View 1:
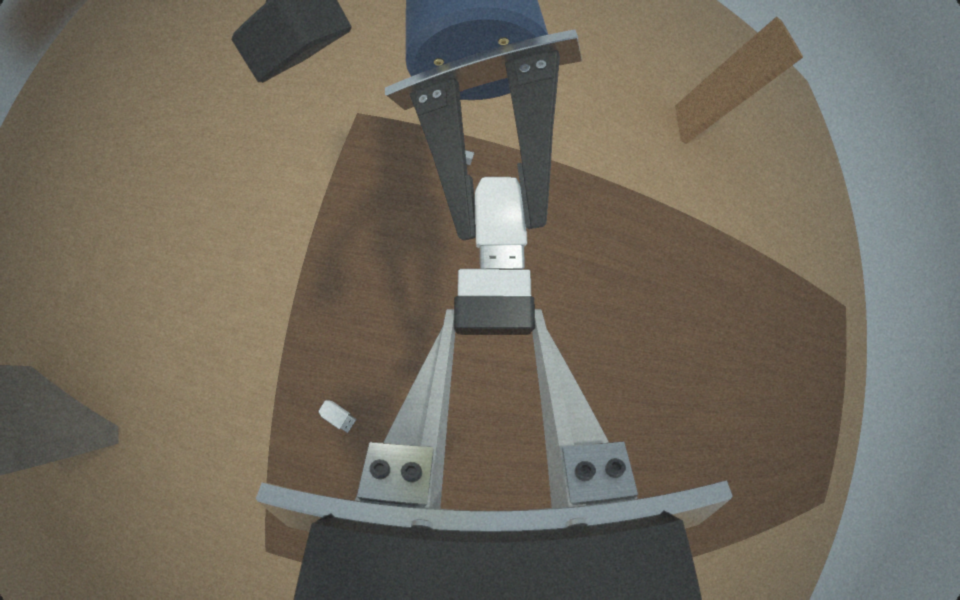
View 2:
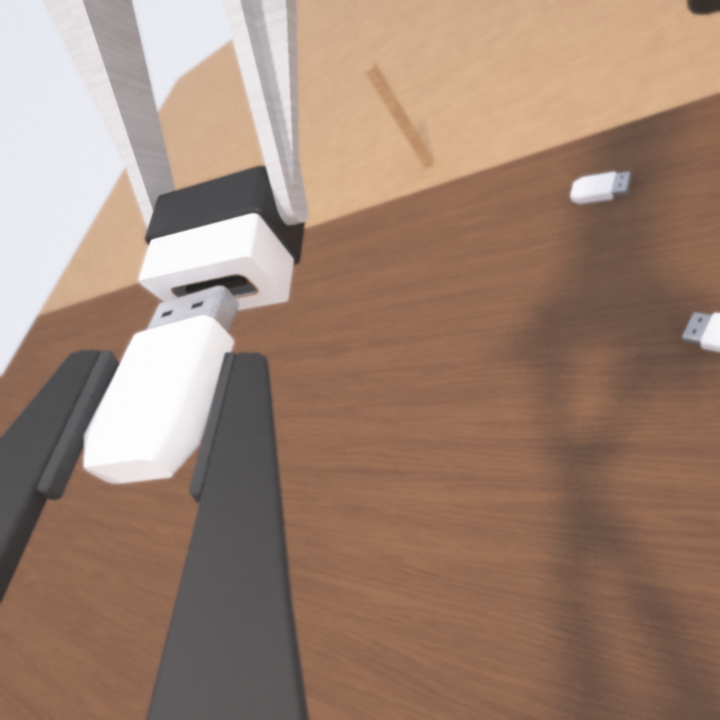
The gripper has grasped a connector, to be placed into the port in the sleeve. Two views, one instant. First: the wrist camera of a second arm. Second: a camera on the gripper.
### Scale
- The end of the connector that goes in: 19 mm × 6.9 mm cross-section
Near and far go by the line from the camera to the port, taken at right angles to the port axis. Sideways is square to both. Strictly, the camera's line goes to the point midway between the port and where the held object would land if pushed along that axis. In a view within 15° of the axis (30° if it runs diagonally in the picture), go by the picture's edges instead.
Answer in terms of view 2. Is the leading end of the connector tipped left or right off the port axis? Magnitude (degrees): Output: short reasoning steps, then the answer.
Leading end at (199, 304)
30 mm back along its center line: (150, 419)
If it were straight, that would be at (168, 433)
The difference has a component of 20.1 px left
At about 5.6 px/mm, that's 20.1 / 5.6 = 3.6 mm
Its rear end leans asin(3.6 / 30) = 7° that way, so its leading end points right
Answer: Right, 7 deg

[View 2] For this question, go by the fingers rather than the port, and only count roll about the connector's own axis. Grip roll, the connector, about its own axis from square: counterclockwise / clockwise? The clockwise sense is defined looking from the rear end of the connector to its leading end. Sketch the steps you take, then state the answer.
Across its leading end, its midline runs from (188, 293) to (208, 314)
Square in the fingers, that would run from (194, 293) to (203, 315)
So it's rolled about 24° counterclockwise
Answer: Counterclockwise

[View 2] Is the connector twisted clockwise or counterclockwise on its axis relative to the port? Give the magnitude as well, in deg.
Counterclockwise, 4 deg

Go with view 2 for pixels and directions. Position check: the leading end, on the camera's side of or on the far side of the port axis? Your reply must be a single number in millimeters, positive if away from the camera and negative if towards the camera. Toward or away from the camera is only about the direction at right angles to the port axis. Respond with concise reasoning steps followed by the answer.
View 2: leading end at (199, 304), port at (214, 290)
View 1: leading end at (502, 269), port at (493, 276)
Let g be the gap along the axis, d the offset away from view 2's camera, and s the offset to the right in view 2
s ≈ -2.6 mm
In view 2 it looks 3.8 mm out along the axis: 0.85 g + 0.53 d + 0.01 s = 3.8
In view 1 it looks 2.8 mm out along the axis: 0.95 g - 0.22 d - 0.2 s = 2.8
Solving: g = 3.0 mm, d = 2.5 mm
Answer: 2.5

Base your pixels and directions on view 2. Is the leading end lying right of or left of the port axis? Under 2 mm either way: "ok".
Left

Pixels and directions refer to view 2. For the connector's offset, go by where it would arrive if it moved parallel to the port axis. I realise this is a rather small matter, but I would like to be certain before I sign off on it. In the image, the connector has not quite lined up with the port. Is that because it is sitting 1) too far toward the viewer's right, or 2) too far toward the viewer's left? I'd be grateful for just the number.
2

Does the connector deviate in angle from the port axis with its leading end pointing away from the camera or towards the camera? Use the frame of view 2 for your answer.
Away

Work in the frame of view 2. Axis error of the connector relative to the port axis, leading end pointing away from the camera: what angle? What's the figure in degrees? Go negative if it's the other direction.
10
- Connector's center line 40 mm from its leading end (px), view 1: (498, 181)
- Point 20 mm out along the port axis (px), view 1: (493, 233)
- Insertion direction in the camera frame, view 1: [-0.01, 0.97, -0.23]
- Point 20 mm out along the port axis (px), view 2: (196, 371)
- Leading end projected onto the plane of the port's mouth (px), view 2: (201, 293)
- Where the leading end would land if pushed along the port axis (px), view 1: (502, 276)
